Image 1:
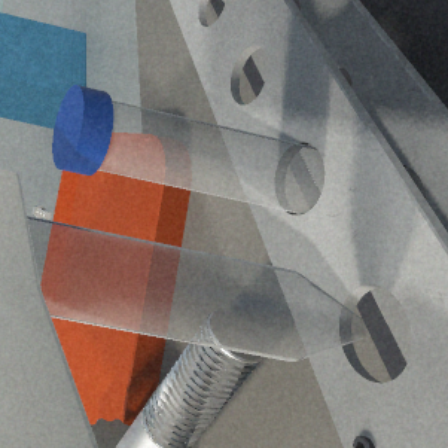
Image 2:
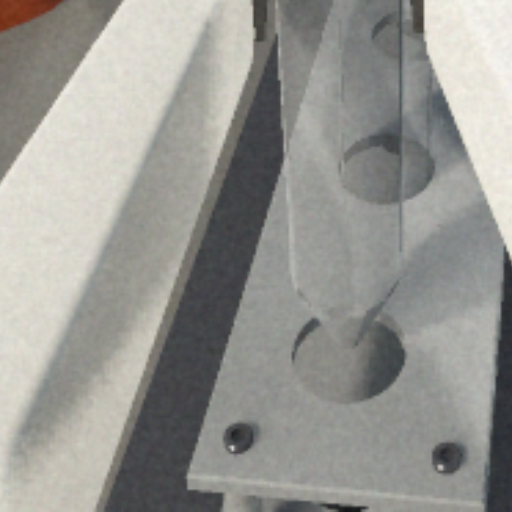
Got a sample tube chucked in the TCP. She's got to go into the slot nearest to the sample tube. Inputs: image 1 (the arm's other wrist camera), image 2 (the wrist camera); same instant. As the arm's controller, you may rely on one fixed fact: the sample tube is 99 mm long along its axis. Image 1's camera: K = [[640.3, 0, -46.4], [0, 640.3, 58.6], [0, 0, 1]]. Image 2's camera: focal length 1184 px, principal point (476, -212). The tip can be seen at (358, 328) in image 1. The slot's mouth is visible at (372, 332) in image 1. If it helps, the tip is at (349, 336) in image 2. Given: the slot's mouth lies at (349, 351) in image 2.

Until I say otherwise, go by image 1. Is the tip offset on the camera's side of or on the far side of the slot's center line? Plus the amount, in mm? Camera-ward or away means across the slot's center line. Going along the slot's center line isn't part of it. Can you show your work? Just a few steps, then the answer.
Image 1: tip at (358, 328), slot at (372, 332)
Image 2: tip at (349, 336), slot at (349, 351)
Let g be the gap along the axis, d the offset away from image 1's camera, and s the offset downward in image 1
s ≈ -0.3 mm
In image 1 it looks 2.2 mm out along the axis: 0.75 g + 0.67 d = 2.2
In image 2 it looks 0.0 mm across the axis (right is positive): -0.68 d - 0.73 s = 0.0
Solving: g = 2.6 mm, d = 0.3 mm
Final answer: far side, 0.3 mm
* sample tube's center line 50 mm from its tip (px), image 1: (97, 277)
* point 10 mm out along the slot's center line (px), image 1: (322, 322)
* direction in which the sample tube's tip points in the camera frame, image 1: [0.97, 0.22, 0.11]
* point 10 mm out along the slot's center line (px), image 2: (348, 302)
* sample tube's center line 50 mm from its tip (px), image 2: (341, 60)
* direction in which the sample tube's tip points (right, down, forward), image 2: [-0.03, 0.89, 0.45]
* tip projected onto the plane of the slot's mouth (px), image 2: (349, 349)
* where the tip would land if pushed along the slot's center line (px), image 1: (371, 330)
